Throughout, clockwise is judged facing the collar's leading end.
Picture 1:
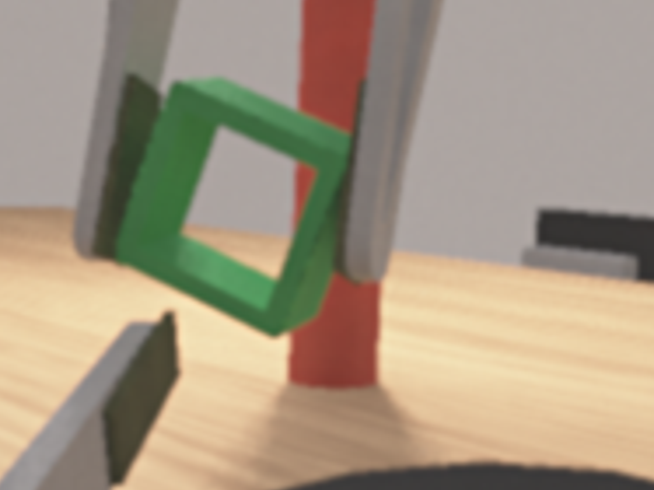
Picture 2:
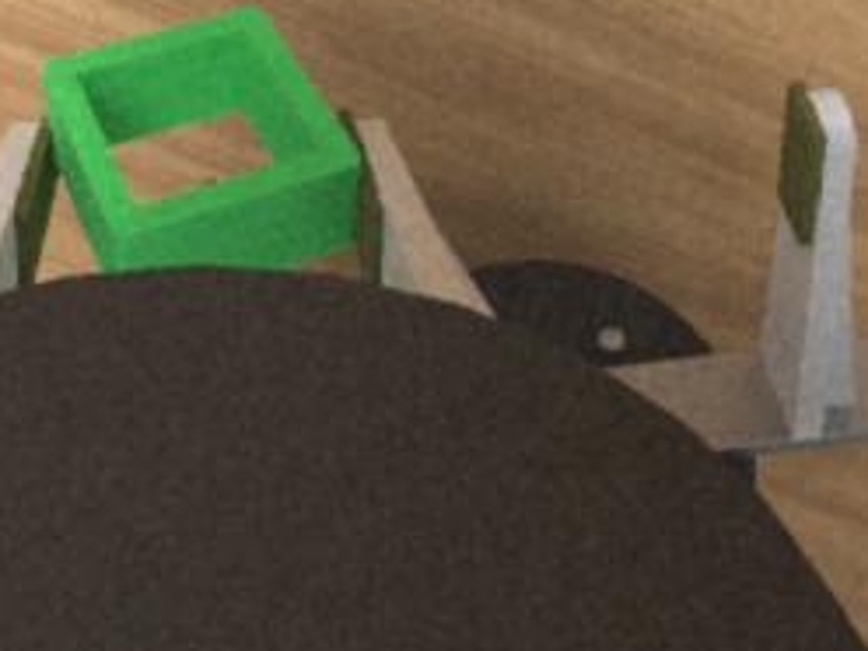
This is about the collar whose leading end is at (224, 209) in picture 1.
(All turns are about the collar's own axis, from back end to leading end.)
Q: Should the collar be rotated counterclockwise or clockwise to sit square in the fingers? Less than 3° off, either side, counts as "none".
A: Counterclockwise
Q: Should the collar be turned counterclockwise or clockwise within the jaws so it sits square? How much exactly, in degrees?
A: Counterclockwise, 21°
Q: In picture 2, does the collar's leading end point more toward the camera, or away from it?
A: Away
